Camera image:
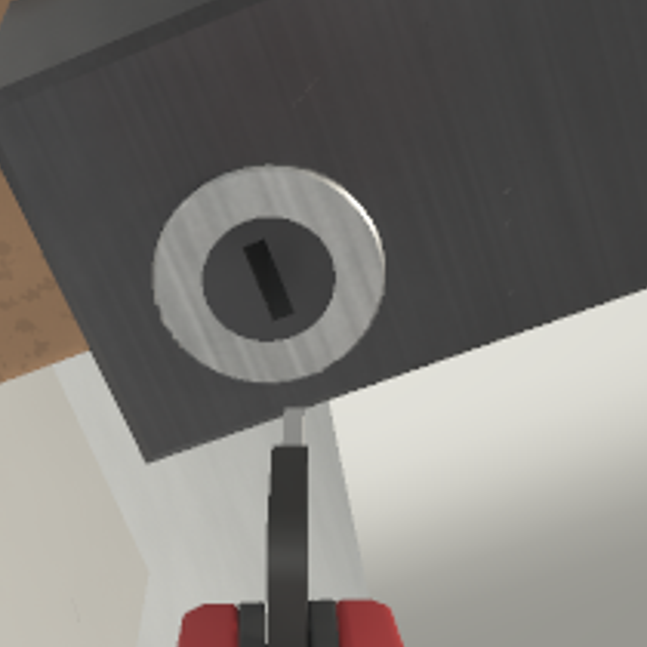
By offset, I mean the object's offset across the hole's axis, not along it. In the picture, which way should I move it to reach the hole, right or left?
left
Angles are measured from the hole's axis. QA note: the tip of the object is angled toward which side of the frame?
Right
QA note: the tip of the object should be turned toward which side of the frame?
Left
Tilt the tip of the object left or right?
Left
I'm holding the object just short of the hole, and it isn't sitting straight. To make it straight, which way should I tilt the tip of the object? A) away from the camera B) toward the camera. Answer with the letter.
B
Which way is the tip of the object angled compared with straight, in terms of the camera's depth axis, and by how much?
Away from the camera, 8°
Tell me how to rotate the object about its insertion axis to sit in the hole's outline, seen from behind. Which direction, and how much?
Counterclockwise, 20 degrees
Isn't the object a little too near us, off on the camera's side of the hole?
No
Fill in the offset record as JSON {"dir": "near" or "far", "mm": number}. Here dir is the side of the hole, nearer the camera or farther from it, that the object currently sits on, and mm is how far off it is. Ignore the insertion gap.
{"dir": "far", "mm": 9}
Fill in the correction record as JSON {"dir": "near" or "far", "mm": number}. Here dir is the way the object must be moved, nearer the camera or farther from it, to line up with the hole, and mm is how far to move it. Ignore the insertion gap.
{"dir": "near", "mm": 9}
